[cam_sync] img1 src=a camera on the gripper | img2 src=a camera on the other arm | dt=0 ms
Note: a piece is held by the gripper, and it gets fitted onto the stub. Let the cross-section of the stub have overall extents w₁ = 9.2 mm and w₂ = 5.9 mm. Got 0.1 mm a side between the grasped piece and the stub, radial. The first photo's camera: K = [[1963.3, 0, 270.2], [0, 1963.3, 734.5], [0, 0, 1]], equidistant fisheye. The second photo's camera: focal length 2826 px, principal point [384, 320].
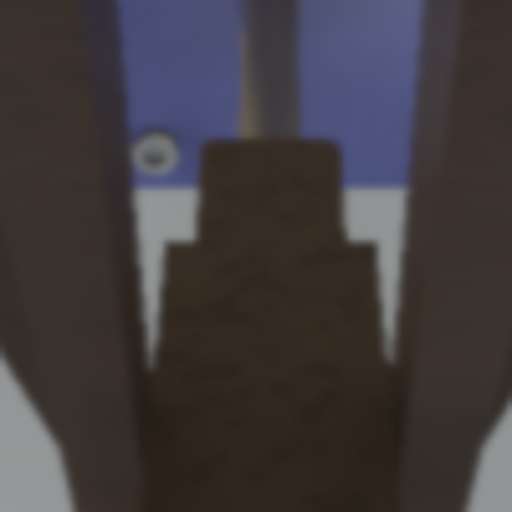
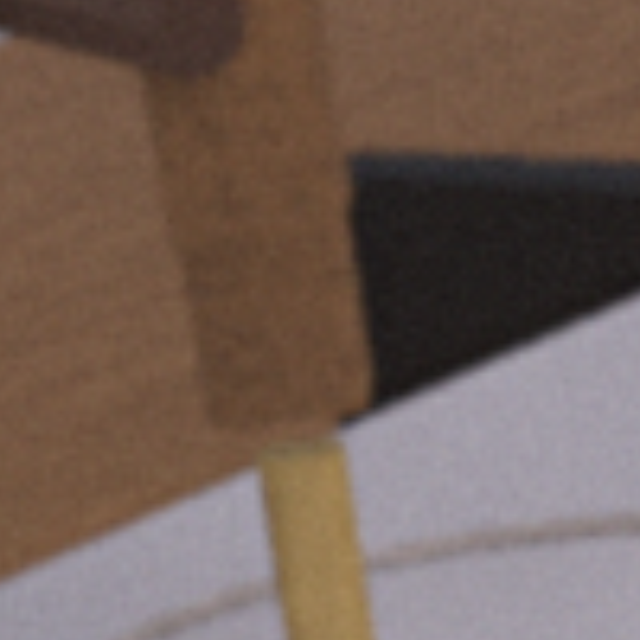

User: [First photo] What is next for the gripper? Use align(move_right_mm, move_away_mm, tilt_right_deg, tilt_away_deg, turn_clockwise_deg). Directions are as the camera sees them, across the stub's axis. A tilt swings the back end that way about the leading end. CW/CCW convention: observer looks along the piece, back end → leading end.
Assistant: align(0.0, 0.0, 0, 0, 0)
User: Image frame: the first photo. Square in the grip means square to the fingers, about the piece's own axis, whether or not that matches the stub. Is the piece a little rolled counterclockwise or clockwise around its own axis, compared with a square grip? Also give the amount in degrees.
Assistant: 0.0°
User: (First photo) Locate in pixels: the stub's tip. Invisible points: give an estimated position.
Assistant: [270, 191]
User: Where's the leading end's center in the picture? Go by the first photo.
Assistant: [270, 216]
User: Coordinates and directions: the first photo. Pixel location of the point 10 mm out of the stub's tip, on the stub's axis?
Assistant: [270, 246]
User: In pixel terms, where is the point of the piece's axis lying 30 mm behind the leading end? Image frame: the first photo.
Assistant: [270, 409]
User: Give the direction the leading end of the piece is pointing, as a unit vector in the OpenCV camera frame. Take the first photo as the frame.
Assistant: [0.00, -0.69, 0.72]
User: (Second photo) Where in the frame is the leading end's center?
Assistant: [293, 405]
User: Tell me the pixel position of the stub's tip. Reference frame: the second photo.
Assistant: [300, 449]
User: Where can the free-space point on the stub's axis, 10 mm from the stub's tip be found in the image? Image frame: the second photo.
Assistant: [284, 353]
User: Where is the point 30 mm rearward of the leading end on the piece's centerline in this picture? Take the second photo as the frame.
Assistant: [245, 110]
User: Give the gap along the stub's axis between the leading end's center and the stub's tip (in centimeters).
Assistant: 0.47 cm
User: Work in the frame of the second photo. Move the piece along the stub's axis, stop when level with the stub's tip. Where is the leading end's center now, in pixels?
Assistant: [300, 449]
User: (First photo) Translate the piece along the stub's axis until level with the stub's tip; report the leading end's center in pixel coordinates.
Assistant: [270, 191]
